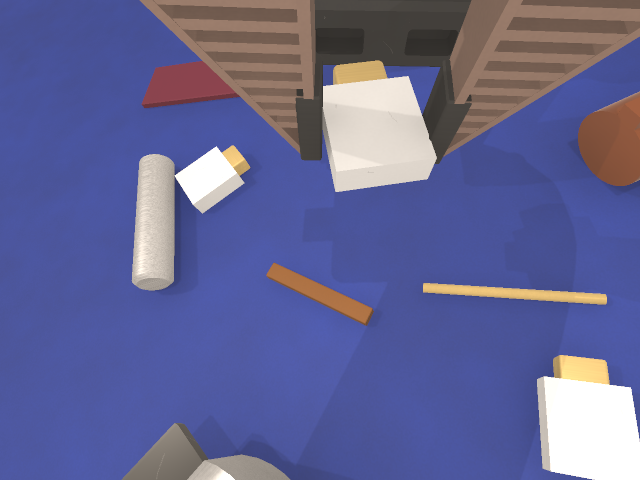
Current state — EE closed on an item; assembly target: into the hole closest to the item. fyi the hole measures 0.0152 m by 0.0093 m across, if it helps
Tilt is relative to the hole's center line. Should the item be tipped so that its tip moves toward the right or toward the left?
Its tip should move toward the right.
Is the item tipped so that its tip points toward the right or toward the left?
Its tip points toward the left.
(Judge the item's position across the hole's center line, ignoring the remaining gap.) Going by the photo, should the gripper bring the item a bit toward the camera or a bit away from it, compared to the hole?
A bit toward the camera, 0.6 mm.
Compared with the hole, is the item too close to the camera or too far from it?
Too far
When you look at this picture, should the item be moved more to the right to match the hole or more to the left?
left
